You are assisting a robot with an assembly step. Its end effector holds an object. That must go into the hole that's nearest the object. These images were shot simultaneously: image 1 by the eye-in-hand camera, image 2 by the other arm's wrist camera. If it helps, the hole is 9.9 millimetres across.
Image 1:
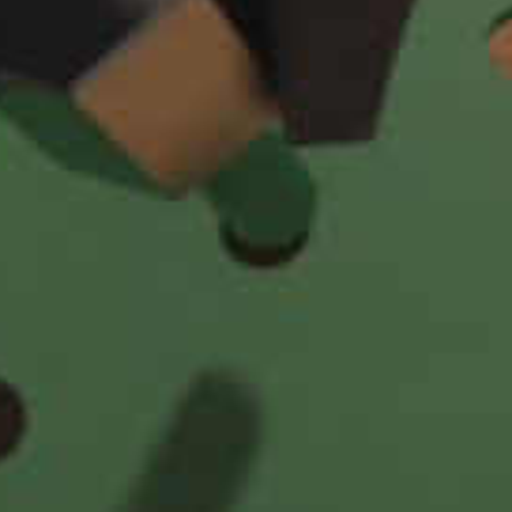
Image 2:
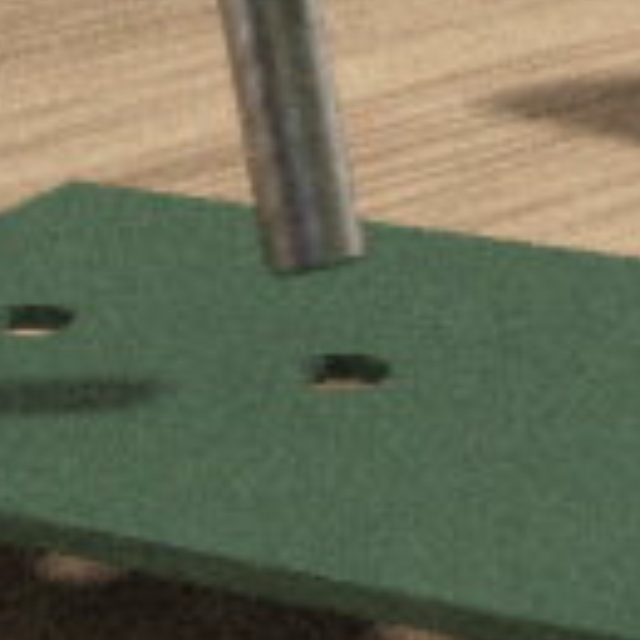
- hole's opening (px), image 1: [264, 226]
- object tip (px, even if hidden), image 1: [275, 205]
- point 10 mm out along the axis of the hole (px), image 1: [259, 184]
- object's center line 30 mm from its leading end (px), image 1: [157, 65]
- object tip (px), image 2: [316, 269]
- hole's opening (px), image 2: [340, 371]
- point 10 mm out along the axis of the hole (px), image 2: [337, 271]
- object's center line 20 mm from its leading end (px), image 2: [279, 55]
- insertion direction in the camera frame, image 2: [0.05, 0.93, 0.37]
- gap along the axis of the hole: 11 mm
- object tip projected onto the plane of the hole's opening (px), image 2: [319, 381]
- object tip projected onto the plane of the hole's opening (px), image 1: [279, 250]

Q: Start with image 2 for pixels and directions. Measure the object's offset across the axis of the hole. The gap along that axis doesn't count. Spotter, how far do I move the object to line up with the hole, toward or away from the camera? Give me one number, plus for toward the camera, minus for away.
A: -3 mm

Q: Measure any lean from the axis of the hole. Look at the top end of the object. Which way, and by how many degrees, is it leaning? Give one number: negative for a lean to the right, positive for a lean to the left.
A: +8.5°

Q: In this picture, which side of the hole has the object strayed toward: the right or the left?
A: It has strayed toward the left.

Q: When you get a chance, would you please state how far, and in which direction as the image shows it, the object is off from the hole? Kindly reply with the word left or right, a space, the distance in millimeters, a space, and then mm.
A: left 2 mm

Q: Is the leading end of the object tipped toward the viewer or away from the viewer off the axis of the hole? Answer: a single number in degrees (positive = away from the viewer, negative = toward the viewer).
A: -14.1

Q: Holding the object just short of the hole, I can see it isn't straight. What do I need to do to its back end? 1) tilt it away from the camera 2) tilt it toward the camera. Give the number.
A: 2
